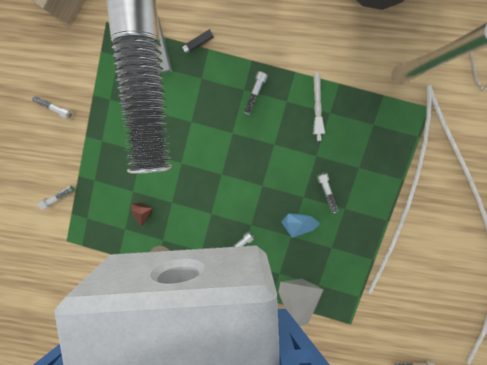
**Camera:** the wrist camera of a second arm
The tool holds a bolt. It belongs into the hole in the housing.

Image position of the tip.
[150, 170]
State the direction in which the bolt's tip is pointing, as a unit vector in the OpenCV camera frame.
[0.06, 0.99, 0.15]
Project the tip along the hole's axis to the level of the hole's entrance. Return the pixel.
[162, 280]
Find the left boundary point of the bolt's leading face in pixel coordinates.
[127, 172]
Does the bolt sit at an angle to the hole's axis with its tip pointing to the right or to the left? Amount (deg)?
0.0°
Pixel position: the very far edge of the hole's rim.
[176, 261]
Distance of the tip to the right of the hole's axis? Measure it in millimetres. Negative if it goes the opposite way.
-3.2
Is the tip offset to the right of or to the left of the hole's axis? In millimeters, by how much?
3.2 mm left
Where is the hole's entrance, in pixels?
[177, 270]
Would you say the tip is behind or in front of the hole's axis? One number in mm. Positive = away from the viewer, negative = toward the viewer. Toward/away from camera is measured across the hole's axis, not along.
-3.3
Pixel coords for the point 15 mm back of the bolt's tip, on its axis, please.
[140, 83]
